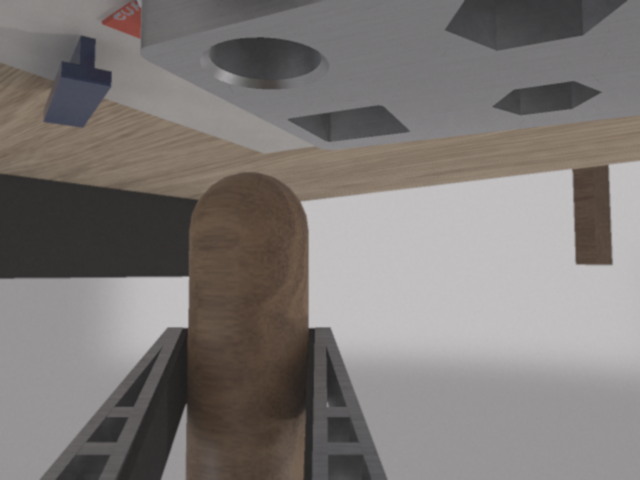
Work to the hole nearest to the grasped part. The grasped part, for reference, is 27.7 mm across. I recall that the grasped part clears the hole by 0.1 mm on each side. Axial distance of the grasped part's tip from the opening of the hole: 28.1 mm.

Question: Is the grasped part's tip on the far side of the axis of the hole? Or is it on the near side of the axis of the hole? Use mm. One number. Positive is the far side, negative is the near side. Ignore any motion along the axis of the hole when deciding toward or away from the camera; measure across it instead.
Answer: -4.3

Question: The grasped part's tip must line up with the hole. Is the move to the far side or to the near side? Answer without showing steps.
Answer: Far side

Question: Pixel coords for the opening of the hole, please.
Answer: (265, 66)

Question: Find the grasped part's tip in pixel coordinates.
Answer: (250, 174)

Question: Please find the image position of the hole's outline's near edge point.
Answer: (266, 41)

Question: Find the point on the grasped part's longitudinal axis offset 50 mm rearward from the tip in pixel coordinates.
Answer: (248, 388)

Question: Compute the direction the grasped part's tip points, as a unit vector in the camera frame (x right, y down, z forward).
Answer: [0.00, -1.00, 0.07]

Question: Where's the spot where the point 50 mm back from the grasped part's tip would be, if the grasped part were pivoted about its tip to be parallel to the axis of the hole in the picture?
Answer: (248, 388)

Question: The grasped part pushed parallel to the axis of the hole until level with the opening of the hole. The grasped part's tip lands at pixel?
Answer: (251, 58)
